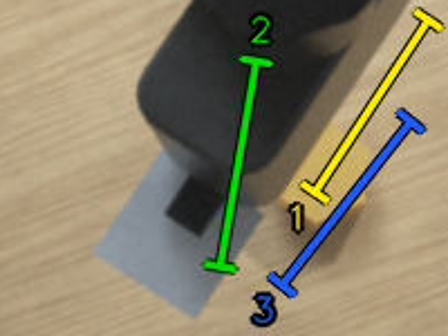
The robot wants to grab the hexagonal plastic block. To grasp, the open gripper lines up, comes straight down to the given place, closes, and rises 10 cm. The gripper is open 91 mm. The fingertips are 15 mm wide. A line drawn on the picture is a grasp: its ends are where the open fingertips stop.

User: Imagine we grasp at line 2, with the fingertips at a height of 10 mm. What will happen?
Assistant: The fingers miss it, and close on air.
